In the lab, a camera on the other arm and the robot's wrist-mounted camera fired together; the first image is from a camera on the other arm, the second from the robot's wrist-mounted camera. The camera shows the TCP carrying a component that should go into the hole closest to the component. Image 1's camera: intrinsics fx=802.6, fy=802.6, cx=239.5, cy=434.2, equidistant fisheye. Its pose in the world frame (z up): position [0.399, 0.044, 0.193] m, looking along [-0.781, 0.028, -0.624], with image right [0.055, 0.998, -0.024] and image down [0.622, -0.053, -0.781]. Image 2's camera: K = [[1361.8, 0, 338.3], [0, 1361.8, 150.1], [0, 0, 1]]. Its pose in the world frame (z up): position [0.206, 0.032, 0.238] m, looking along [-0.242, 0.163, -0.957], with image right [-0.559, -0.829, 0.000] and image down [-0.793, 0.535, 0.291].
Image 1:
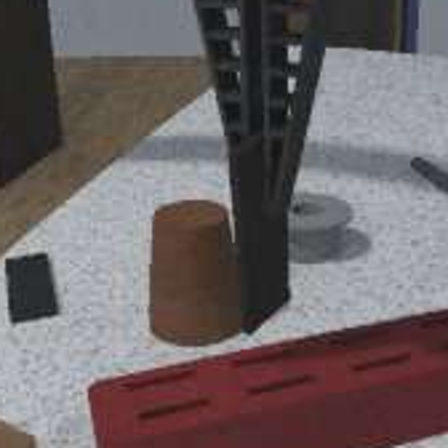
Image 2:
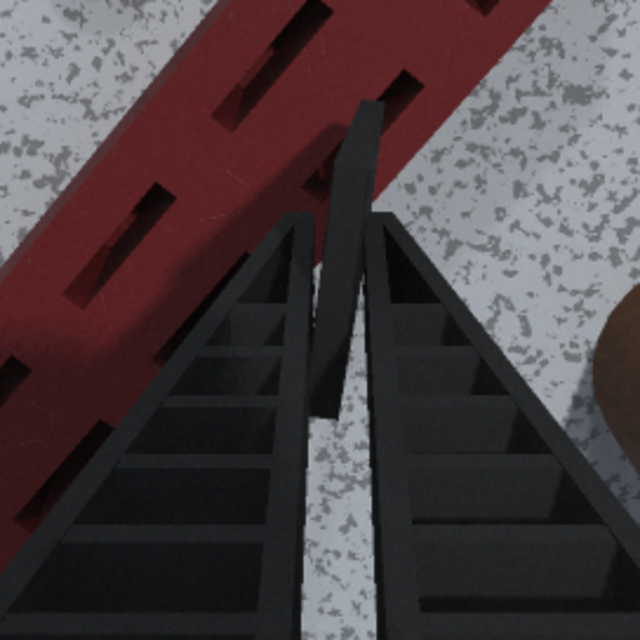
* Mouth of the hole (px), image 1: (264, 358)
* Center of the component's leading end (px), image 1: (266, 316)
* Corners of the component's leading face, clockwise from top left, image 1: (242, 333), (282, 296), (290, 299), (250, 336)
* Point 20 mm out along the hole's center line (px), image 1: (263, 310)
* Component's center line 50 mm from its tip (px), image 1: (260, 196)
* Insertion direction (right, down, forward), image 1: [0.02, 0.78, 0.62]
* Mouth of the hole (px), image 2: (362, 137)
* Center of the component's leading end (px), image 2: (362, 182)
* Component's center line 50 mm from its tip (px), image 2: (346, 249)
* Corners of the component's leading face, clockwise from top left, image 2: (361, 98), (385, 101), (364, 265), (341, 262)
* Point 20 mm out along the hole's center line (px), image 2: (364, 176)
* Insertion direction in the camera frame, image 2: [0.00, -0.29, 0.96]
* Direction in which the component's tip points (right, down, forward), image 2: [0.05, -0.12, 0.99]
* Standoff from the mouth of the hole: 16.8 mm
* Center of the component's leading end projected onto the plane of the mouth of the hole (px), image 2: (361, 149)
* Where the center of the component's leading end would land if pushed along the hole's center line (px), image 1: (267, 355)

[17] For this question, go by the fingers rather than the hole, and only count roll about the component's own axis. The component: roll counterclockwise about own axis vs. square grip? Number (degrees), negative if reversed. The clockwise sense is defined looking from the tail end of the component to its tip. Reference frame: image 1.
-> -7.0

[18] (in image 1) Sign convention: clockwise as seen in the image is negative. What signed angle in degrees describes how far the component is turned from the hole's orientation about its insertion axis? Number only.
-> 33.0

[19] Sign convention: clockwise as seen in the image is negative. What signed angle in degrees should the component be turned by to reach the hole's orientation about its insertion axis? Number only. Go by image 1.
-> -33.0

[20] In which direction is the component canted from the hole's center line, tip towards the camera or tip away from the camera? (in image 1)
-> Away

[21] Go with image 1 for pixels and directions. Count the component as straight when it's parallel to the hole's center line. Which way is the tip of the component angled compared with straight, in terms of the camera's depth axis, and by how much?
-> Away from the camera, 10.1°

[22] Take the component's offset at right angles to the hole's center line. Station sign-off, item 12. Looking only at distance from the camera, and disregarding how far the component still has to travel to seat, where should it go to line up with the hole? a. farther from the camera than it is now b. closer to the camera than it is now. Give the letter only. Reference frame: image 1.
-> b

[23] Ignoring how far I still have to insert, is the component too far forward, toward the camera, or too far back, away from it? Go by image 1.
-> It's too far back.

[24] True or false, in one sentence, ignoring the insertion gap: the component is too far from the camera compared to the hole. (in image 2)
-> True, it is too far from the camera.

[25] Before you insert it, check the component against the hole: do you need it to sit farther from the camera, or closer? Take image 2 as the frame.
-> Closer
